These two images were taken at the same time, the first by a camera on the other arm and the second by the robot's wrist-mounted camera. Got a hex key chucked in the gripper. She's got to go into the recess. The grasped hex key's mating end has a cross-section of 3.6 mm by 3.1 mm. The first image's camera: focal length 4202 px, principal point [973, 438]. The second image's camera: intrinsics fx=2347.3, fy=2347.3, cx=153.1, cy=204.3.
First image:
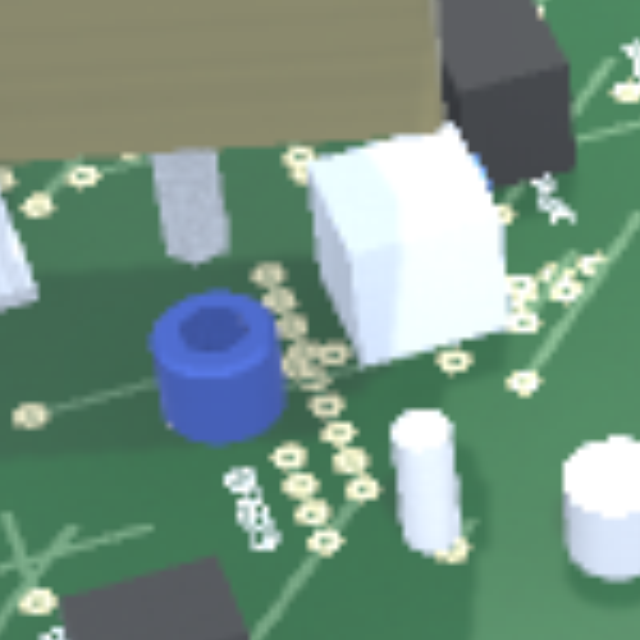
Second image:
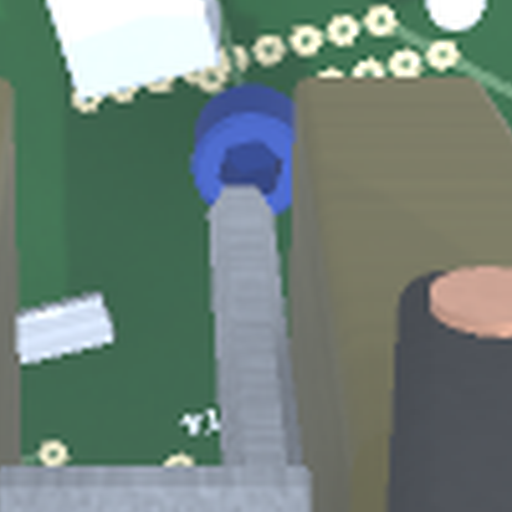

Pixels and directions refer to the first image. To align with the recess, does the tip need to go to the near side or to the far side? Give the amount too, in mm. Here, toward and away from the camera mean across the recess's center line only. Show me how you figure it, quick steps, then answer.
The first image: tip at [197, 243], recess at [213, 329]
The second image: tip at [240, 211], recess at [250, 170]
Let g be the gap along the axis, d the offset away from the first image's camera, and s the offset to the right in the first image
s ≈ -0.1 mm
In the first image it looks 4.6 mm out along the axis: 0.73 g + 0.68 d = 4.6
In the second image it looks -0.6 mm across the axis (right is positive): -1.0 d - 0.09 s = -0.6
Solving: g = 5.7 mm, d = 0.6 mm
Answer: 0.6 mm to the near side

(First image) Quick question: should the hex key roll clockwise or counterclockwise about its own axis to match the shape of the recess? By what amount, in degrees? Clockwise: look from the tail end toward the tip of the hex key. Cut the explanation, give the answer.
16° counterclockwise

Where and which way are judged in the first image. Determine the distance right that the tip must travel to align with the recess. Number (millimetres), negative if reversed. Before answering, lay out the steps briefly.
Tip at [197, 243], recess at [213, 329]
Gap along the axis ≈ 5.7 mm
Pushed straight in, it lands at [210, 322]
Its miss has a component of 2.1 px left
Scale that way ≈ 18.98 px/mm
Offset = 2.1 / 18.98 = 0.1 mm
Answer: 0.1
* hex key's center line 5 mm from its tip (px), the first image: [186, 174]
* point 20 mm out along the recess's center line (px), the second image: [251, 319]
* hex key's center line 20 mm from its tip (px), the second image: [254, 374]
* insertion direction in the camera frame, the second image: [0.04, -0.39, 0.92]
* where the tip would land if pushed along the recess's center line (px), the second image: [240, 172]
